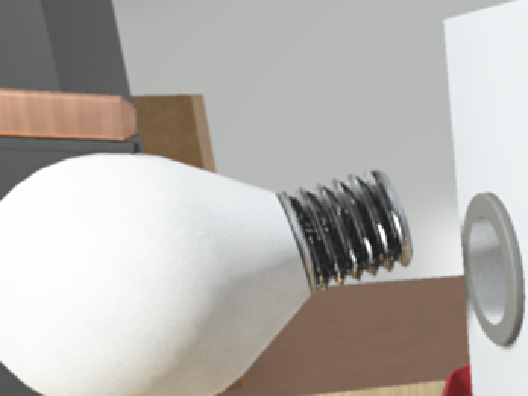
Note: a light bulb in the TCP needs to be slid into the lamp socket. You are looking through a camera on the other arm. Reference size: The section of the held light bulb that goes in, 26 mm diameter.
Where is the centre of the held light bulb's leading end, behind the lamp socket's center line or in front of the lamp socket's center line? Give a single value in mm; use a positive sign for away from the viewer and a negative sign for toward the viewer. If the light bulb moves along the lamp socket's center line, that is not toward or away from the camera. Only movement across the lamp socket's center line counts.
15.2
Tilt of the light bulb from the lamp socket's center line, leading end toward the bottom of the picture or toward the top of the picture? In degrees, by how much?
Up, 10 degrees
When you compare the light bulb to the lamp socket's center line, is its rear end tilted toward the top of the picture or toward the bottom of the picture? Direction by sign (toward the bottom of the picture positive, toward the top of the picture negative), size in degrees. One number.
10
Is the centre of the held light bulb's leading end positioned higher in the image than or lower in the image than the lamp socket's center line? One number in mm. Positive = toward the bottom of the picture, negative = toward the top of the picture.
-15.7
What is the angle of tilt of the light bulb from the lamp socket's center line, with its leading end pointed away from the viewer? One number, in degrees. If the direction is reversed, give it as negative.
0
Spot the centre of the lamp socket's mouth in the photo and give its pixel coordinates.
(487,270)
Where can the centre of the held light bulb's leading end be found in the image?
(394,217)
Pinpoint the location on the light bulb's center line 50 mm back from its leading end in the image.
(185,274)
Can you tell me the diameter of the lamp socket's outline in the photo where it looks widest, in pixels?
108 px
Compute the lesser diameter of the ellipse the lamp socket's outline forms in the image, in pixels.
34 px
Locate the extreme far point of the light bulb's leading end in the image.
(385,219)
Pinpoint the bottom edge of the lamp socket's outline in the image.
(493,323)
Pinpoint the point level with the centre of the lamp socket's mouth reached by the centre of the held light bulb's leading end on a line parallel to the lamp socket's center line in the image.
(461,211)
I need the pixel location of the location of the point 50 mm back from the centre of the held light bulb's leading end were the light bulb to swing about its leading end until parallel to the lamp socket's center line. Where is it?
(174,237)
